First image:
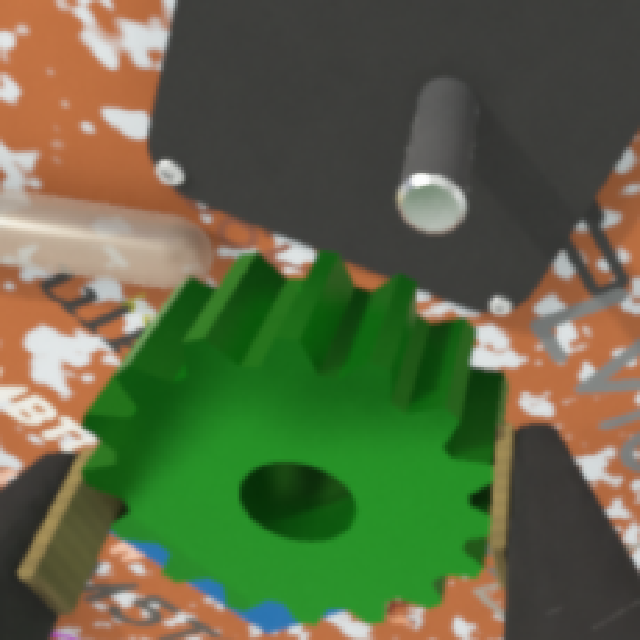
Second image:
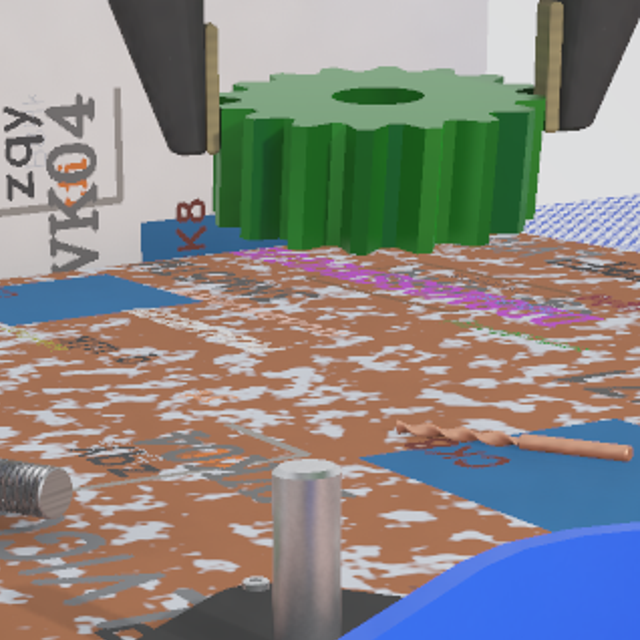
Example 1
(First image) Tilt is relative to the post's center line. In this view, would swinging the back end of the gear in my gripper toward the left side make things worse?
Yes

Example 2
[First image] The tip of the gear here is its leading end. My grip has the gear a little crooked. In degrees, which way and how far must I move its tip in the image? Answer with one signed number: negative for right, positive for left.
4°

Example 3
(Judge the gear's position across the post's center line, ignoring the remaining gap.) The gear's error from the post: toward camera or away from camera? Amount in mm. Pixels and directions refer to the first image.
Away from camera, 9.6 mm.

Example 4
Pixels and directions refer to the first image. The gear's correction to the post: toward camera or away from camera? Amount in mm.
Toward camera, 9.6 mm.

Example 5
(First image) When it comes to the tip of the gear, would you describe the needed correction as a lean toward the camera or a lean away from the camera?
Toward

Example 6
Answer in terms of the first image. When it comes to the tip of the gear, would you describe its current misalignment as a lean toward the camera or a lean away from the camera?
Away

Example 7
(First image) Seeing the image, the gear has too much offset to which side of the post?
The left

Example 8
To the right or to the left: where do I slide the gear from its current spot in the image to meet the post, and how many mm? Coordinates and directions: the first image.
To the right, 7.8 mm

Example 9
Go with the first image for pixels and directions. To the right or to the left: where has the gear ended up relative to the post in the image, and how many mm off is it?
To the left, 7.8 mm
